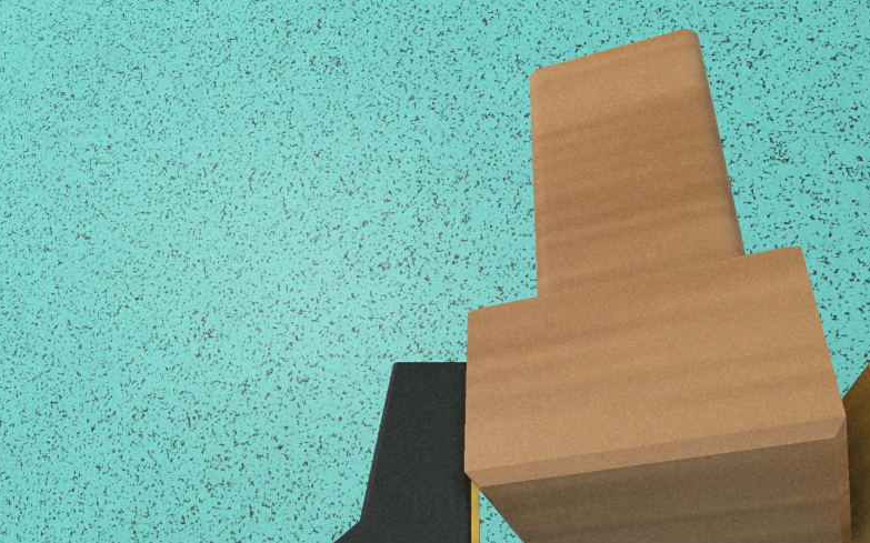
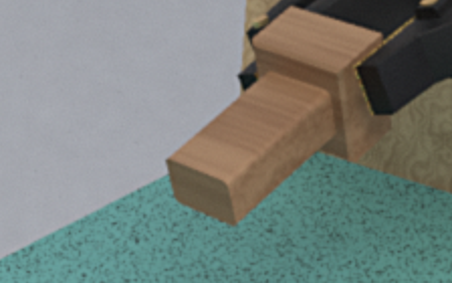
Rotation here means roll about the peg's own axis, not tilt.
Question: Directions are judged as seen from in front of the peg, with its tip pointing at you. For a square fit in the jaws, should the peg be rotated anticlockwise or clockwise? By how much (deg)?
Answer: 20° anticlockwise
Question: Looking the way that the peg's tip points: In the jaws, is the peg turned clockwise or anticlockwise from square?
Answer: Anticlockwise
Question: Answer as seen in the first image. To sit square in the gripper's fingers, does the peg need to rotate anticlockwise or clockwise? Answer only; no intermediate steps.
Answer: Clockwise
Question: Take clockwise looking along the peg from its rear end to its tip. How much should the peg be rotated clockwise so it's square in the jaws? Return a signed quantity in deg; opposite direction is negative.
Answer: +20
